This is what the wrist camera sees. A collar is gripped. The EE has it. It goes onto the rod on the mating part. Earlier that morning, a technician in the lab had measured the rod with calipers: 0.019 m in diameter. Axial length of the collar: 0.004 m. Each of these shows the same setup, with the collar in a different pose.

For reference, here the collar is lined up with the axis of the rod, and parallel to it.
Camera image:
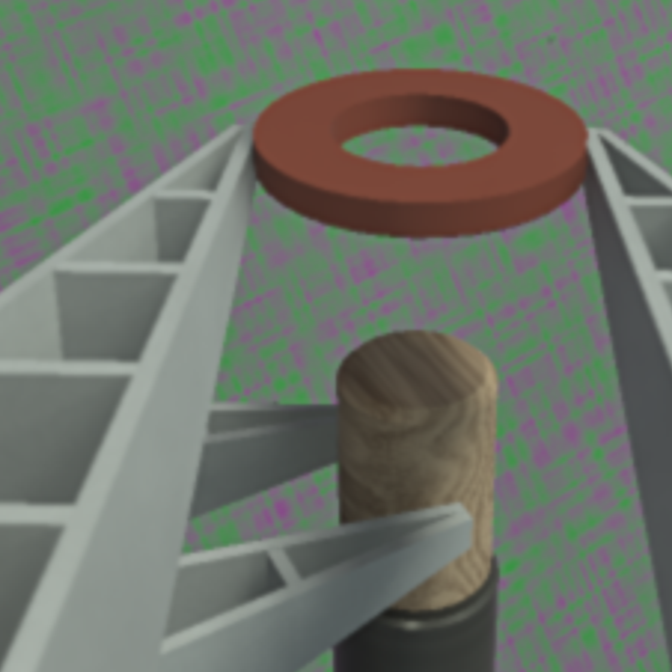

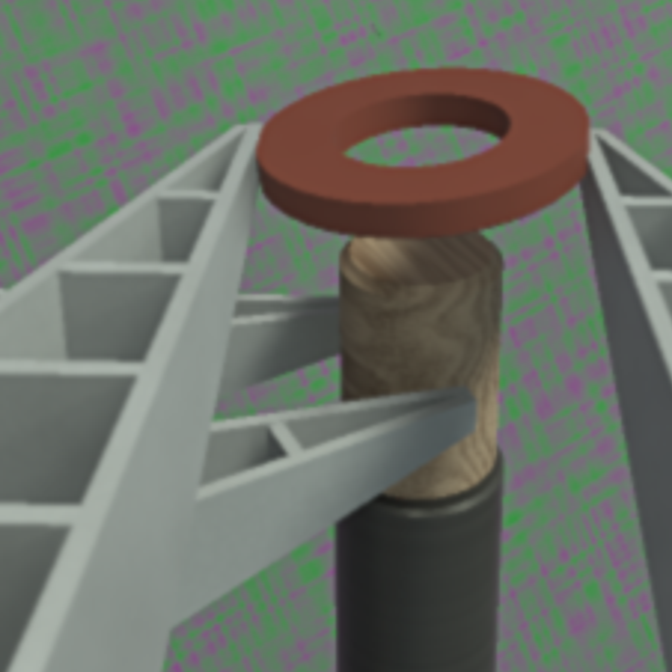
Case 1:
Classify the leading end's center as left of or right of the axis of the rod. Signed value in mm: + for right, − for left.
0.2
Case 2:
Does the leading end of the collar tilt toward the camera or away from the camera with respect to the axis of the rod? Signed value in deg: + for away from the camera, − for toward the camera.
0
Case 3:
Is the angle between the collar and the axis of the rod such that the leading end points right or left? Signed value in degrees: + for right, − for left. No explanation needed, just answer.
5
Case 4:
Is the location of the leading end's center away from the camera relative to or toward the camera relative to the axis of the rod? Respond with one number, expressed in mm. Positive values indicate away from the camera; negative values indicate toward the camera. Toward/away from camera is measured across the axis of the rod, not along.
-2.3
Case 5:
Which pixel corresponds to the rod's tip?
(421, 249)
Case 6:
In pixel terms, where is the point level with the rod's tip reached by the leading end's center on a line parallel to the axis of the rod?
(422, 259)

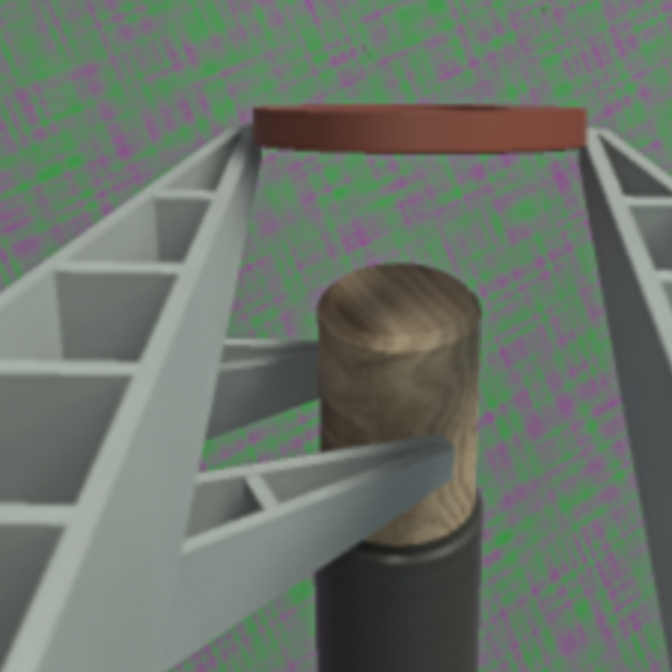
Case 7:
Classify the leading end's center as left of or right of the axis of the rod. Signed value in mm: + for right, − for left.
2.2
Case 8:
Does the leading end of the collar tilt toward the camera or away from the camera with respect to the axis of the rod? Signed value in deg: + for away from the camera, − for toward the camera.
-21
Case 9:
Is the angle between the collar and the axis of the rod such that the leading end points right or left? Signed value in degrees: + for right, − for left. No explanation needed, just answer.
0
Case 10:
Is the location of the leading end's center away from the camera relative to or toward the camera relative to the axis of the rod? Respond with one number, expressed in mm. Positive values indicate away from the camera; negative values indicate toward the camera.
-0.5
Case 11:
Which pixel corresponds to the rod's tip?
(399, 297)
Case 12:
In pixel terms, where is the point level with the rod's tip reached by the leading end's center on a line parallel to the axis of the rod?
(417, 300)

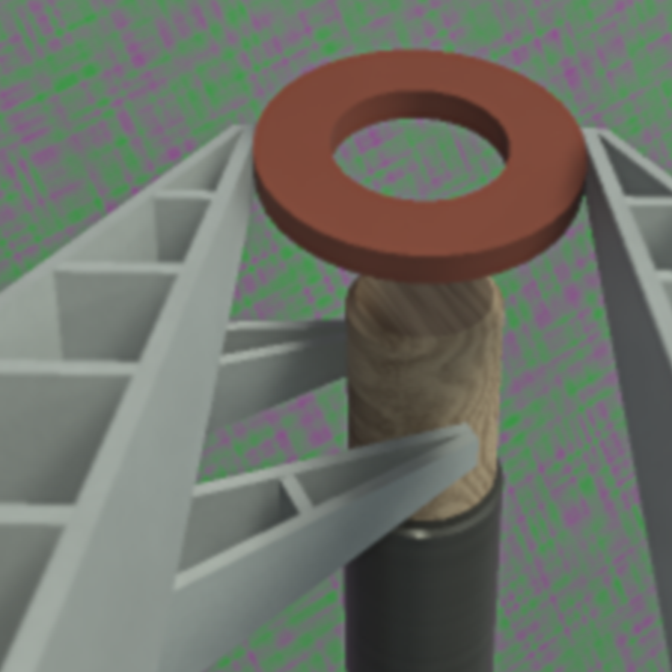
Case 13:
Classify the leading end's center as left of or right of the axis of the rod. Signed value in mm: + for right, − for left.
-0.9
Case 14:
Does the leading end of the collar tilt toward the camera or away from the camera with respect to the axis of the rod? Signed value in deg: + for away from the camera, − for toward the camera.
6
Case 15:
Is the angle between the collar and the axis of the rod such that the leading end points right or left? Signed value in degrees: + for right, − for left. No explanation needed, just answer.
-2
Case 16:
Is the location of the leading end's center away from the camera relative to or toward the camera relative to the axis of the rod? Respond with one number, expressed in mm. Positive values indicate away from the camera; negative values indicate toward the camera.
-2.8
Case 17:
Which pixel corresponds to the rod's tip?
(424, 293)
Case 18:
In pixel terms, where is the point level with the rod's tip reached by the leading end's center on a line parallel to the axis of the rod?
(416, 307)

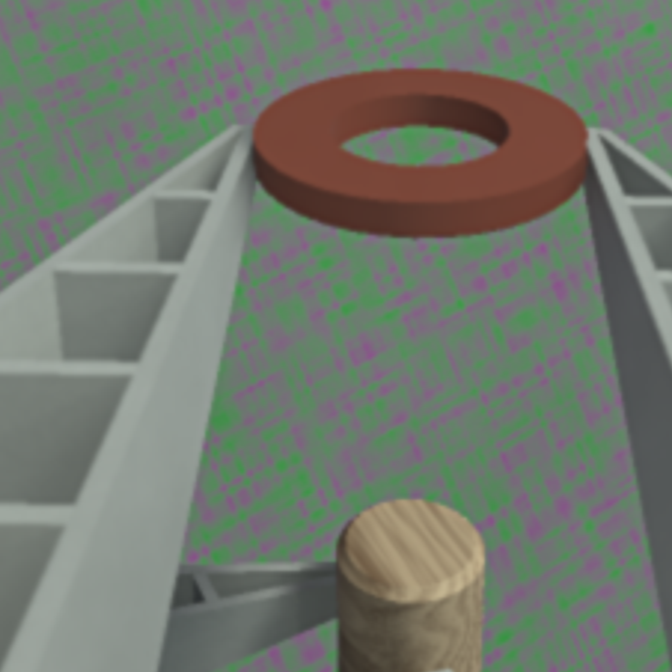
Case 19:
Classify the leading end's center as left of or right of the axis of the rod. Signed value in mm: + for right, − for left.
0.6
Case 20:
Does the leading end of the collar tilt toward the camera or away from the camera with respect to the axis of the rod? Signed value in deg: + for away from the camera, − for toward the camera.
0
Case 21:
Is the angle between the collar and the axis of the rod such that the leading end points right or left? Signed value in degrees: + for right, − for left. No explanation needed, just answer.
0
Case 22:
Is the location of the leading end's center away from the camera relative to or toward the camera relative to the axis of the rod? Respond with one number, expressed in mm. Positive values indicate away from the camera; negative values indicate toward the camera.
-3.1
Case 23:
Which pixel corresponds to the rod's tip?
(410, 541)
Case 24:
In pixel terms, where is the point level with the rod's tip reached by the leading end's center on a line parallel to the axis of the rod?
(414, 558)

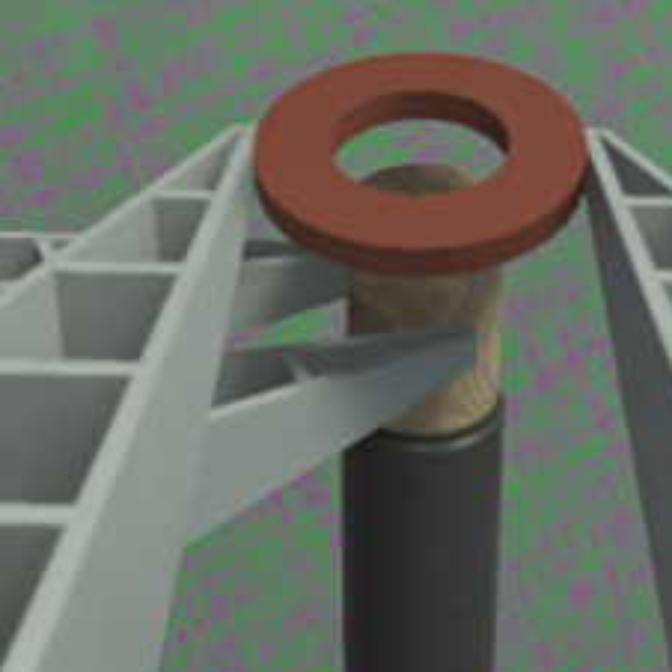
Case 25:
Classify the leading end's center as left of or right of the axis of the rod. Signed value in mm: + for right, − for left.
-0.6
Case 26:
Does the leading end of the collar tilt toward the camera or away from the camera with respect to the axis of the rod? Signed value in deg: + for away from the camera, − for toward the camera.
12
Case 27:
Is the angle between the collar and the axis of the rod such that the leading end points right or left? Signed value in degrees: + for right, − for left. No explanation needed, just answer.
1
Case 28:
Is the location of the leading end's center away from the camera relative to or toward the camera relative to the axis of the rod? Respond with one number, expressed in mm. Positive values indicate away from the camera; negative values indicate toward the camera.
-9.5
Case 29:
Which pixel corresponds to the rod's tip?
(424, 192)
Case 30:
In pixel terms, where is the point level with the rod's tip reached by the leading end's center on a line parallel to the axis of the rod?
(418, 229)

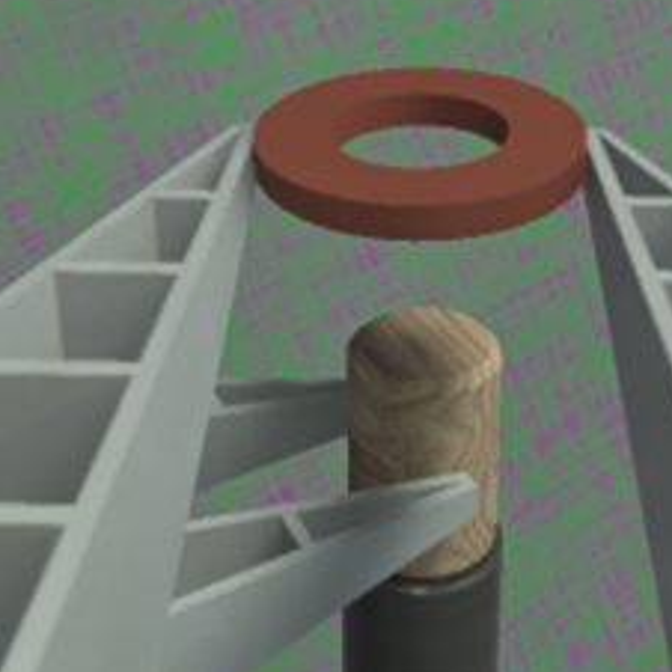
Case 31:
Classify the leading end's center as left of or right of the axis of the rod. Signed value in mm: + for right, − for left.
-0.8
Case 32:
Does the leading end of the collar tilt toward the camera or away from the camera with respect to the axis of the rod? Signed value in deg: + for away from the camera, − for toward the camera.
1
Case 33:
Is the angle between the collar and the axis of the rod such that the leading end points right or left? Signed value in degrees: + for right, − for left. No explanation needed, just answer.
1
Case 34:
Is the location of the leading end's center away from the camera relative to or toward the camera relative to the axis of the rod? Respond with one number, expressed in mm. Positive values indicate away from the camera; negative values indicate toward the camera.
-6.2
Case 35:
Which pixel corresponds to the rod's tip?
(424, 342)
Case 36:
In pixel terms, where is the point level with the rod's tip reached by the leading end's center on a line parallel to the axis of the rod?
(417, 370)

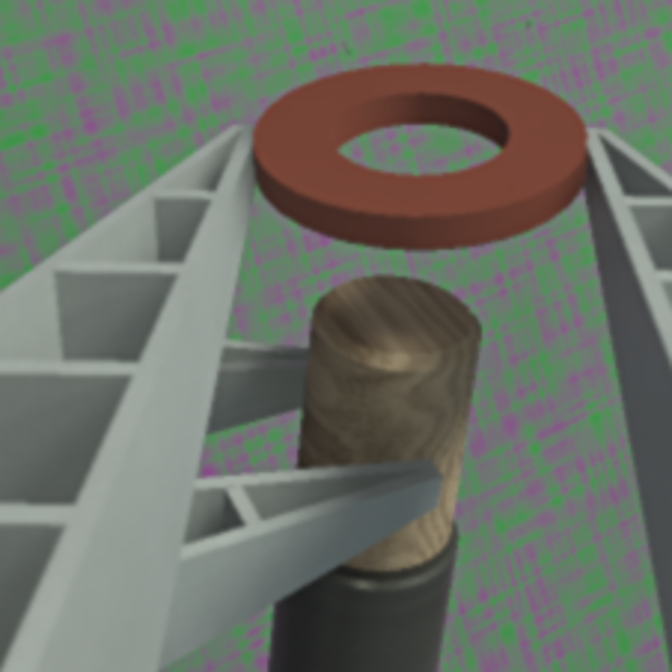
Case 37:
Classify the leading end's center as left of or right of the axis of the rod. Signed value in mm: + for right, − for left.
0.2
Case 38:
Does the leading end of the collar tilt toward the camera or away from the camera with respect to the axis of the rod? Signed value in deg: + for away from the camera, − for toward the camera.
4
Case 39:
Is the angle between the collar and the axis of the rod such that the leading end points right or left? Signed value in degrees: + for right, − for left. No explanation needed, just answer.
7
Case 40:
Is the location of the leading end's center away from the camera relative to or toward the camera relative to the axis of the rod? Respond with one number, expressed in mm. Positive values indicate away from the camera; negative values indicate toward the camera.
5.9
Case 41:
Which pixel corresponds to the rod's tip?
(398, 313)
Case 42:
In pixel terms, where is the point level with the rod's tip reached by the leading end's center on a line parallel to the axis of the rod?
(403, 286)
